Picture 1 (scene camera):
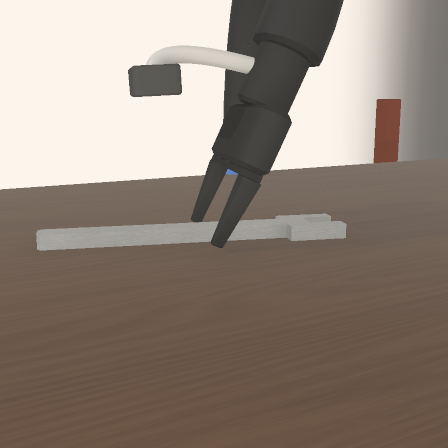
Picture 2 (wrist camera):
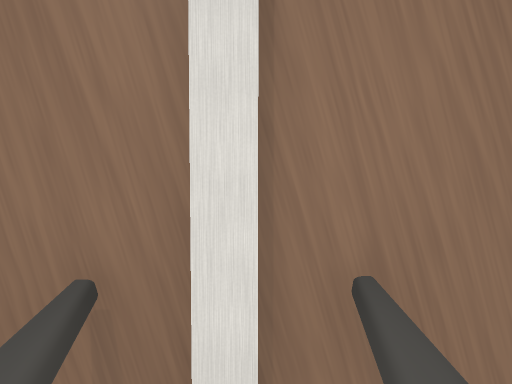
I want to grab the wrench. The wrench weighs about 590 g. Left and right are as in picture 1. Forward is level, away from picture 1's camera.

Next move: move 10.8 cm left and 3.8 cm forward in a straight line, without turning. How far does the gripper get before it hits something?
About 6.4 cm
